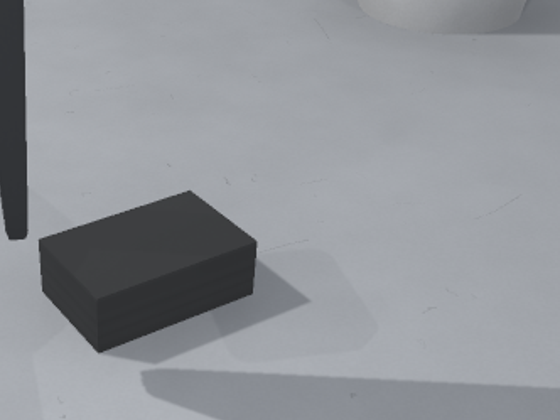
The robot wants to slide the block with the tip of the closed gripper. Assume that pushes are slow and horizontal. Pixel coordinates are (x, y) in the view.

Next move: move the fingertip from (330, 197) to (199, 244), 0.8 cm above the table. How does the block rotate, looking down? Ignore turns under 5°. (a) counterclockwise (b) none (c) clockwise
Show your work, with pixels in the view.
In the view, it goes mostly left.
The center of mass is at (147, 267).
The push's line passes through the center of mass.
Pushing left, through the center of mass, slides it with almost no turn.
Answer: b
